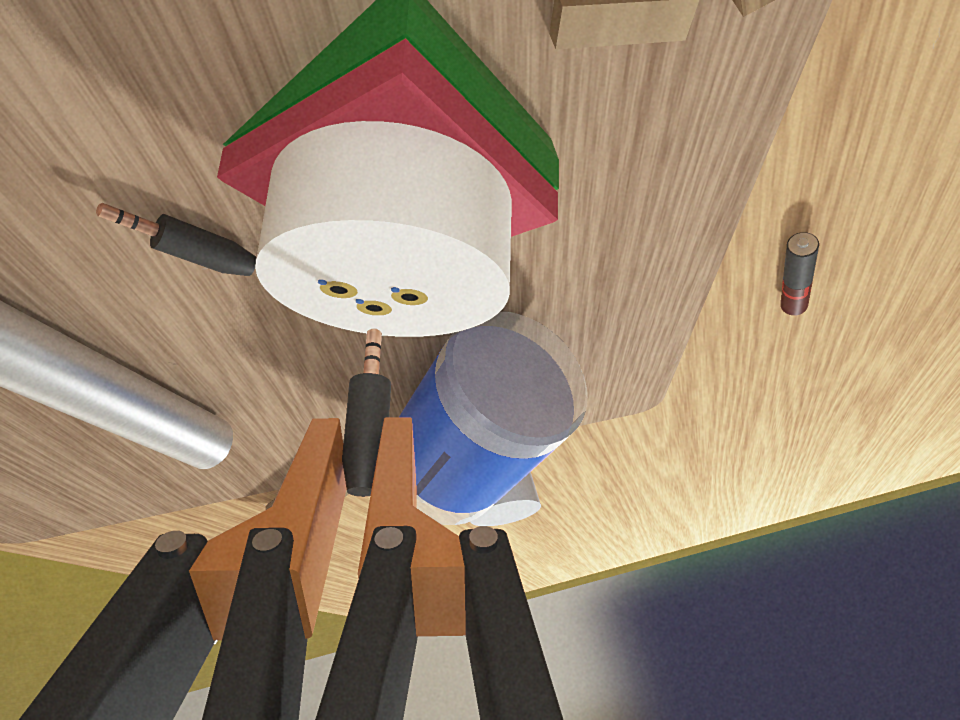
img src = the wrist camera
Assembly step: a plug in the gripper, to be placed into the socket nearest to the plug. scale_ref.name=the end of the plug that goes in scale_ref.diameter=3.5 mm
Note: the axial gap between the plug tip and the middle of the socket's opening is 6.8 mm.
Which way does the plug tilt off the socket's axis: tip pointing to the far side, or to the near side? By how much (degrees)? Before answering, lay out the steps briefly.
If it were straight, the plug would be seen about 68° from end-on
It's seen about 57° from end-on
Its back end leans 68 - 57 = 11° to the near side, so its tip points to the far side
Final answer: 11° to the far side
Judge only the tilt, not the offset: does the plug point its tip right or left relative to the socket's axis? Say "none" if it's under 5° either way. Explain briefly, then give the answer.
Tip at (374, 331)
30 mm back along its center line: (365, 448)
If it were straight, that would be at (362, 455)
The difference has a component of 2.3 px right
At about 4.67 px/mm, that's 2.3 / 4.67 = 0.5 mm
Its back end leans asin(0.5 / 30) = 1° that way, so its tip points left
Final answer: none
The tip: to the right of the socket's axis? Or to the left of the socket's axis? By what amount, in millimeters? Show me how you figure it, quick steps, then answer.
Tip at (374, 331), socket at (374, 308)
Gap along the axis ≈ 6.8 mm
Pushed straight in, it lands at (377, 305)
Its miss has a component of 2.5 px right
Scale that way ≈ 4.21 px/mm
Offset = 2.5 / 4.21 = 0.6 mm
Final answer: 0.6 mm right
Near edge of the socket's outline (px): (374, 304)
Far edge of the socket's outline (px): (373, 311)
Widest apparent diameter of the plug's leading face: 10 px
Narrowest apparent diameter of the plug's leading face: 6 px
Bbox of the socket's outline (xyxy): [365, 304, 382, 311]
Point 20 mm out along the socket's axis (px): (366, 386)
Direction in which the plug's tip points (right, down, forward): [-0.02, -0.87, 0.50]
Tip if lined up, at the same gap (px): (371, 333)
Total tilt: 10°
